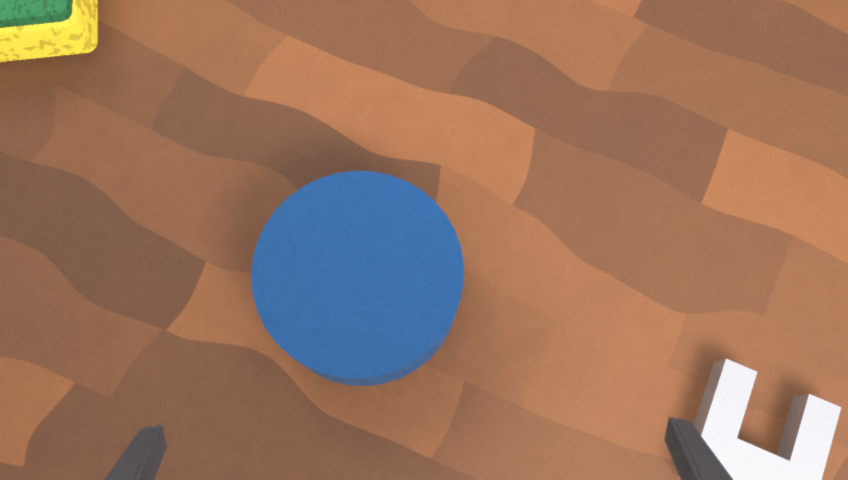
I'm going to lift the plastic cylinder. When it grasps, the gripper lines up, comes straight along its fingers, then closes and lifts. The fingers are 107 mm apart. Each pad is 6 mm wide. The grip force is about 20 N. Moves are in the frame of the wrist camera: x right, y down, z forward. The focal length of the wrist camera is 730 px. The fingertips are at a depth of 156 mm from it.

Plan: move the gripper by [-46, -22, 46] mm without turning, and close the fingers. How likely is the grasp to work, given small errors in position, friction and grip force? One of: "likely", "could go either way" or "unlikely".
unlikely

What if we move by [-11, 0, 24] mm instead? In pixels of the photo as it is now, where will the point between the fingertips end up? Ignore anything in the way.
[374, 406]
